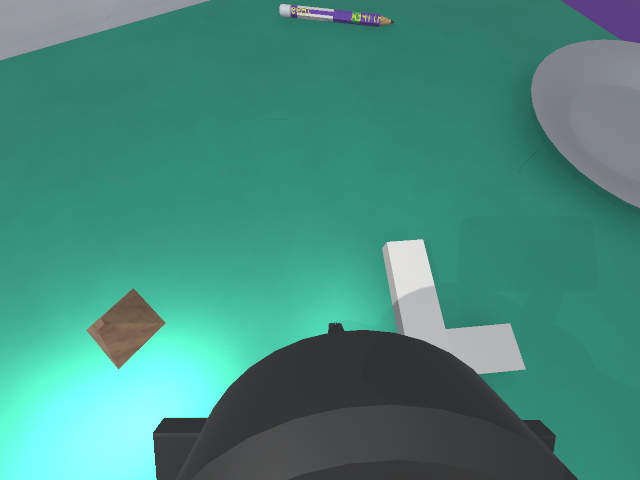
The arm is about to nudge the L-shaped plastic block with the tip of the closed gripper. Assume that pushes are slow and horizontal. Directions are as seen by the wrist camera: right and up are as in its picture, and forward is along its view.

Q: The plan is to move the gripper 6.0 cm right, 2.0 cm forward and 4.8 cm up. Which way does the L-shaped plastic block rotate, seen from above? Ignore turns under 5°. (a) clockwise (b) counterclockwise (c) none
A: a
